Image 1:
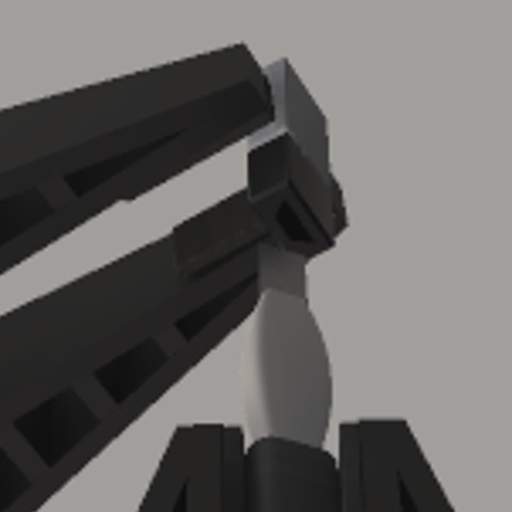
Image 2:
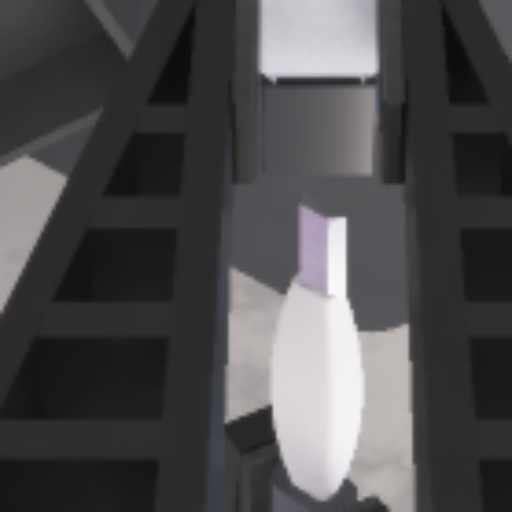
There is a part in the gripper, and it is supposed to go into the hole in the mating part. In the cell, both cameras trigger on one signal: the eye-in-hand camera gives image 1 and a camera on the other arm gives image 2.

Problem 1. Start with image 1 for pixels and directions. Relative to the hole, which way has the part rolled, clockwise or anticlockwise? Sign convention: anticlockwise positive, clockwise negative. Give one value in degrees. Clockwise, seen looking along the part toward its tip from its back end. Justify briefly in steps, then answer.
Across its tip, its midline runs from [256, 247] to [301, 260]
Matched to the hole, that would run from [266, 236] to [291, 270]
So it's rolled about 39° anticlockwise
Answer: 39
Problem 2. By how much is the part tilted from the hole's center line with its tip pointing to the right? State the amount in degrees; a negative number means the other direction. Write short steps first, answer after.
Tip at [279, 253]
30 mm back along its center line: [290, 469]
If it were straight, that would be at [284, 468]
The difference has a component of 5.8 px to the right
At about 12.85 px/mm, that's 5.8 / 12.85 = 0.5 mm
Its back end leans asin(0.5 / 30) = 1° that way, so its tip points to the left
Answer: -1
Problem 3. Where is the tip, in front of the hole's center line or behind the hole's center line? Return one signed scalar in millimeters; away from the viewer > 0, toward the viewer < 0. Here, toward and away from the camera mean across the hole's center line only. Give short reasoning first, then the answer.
Image 1: tip at [279, 253], hole at [291, 225]
Image 2: tip at [319, 208], hole at [318, 159]
Let g be the gap along the axis, d the offset away from image 1's camera, and s the offset to the right in image 1
s ≈ -1.2 mm
In image 1 it looks 2.5 mm out along the axis: 0.54 g + 0.84 d = 2.5
In image 2 it looks 3.7 mm out along the axis: 0.78 g + 0.3 d - 0.55 s = 3.7
Solving: g = 3.7 mm, d = 0.6 mm
Answer: 0.6
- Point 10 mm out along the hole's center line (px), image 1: [294, 288]
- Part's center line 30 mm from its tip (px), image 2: [314, 490]
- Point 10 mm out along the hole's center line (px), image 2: [318, 260]
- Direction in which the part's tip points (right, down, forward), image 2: [0.01, -0.86, -0.51]
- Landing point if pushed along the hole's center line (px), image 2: [319, 170]
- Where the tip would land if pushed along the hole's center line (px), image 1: [278, 231]
